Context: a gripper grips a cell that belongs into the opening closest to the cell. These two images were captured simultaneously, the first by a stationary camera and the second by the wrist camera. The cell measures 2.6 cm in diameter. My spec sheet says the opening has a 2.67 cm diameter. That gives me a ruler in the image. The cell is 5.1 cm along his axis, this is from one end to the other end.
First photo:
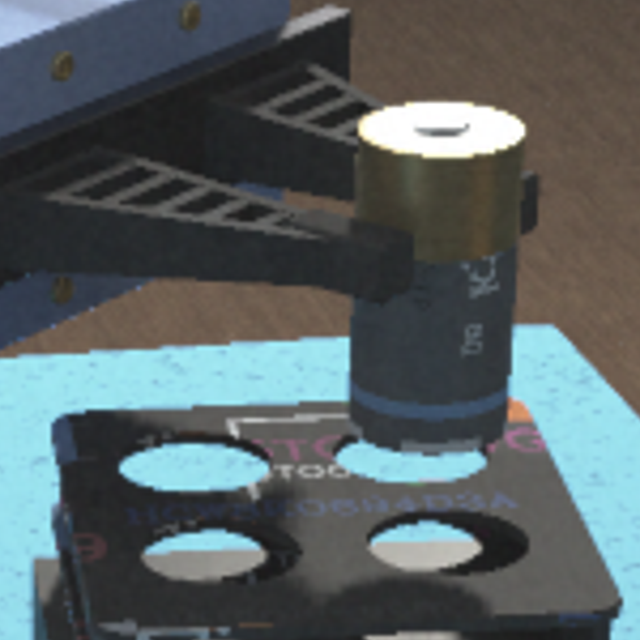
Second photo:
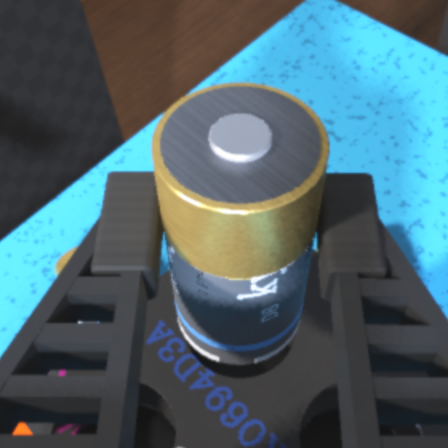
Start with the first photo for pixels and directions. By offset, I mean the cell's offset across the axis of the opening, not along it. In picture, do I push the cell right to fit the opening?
Yes
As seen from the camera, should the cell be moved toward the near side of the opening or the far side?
near
